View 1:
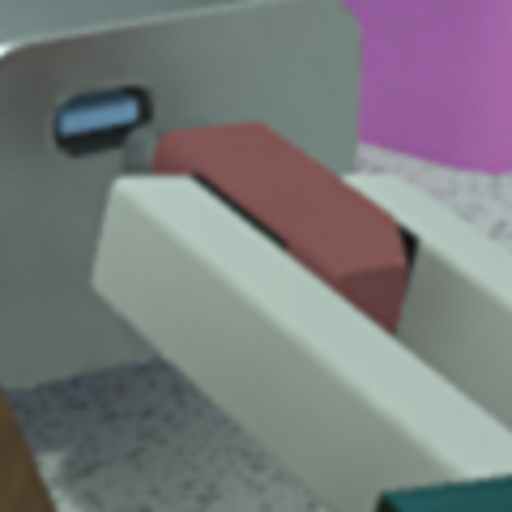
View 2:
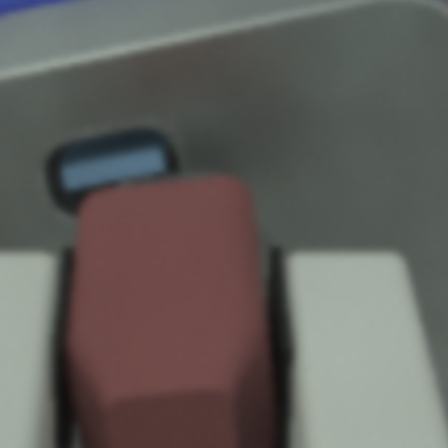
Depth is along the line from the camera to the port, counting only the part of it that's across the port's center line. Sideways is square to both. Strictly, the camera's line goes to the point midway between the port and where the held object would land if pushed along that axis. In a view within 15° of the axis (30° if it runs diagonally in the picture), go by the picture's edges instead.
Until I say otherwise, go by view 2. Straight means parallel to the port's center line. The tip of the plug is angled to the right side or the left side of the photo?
It is angled to the left side.
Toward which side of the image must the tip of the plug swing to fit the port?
Right
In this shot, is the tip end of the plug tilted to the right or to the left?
It's tilted to the left.
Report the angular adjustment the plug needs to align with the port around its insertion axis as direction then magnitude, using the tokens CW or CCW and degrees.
CCW 5
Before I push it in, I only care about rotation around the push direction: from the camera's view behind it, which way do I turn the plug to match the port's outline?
Counterclockwise
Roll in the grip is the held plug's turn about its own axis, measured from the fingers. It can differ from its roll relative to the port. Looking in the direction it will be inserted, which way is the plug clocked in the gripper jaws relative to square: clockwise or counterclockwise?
Counterclockwise
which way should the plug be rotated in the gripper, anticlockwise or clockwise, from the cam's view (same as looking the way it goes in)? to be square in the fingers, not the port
clockwise
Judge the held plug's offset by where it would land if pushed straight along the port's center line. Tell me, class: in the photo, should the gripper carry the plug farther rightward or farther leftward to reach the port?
It should carry it farther leftward.
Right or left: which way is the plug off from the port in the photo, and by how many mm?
Right, 5.5 mm
